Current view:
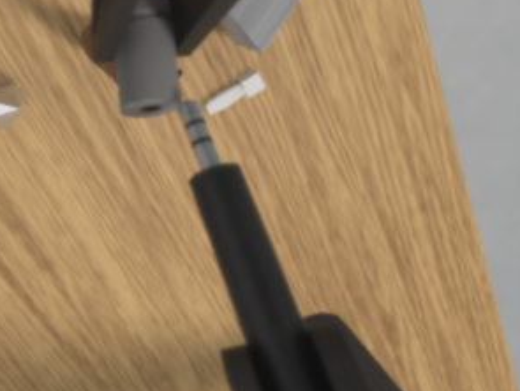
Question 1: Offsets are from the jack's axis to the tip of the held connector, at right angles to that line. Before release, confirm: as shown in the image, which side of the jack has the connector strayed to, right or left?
Right
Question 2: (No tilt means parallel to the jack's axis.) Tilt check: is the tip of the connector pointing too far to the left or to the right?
left
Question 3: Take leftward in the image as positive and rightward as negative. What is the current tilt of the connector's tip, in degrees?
11°
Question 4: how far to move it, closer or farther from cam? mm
farther, 3.0 mm
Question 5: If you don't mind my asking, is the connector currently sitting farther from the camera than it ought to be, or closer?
closer
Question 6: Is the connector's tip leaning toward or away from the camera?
It's leaning away from the camera.
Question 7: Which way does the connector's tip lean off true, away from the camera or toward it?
Away
